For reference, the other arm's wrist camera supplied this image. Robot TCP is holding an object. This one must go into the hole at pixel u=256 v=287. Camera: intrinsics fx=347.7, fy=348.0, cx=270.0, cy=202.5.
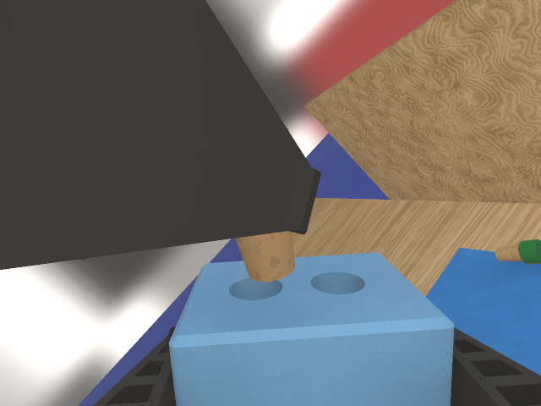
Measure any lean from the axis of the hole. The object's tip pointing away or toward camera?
away

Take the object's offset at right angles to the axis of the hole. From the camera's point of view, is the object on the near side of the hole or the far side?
The near side.

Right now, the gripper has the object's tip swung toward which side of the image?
Right

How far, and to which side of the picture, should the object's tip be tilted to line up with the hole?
8° to the left

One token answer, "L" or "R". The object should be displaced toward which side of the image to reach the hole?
L

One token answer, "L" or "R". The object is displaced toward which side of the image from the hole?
R
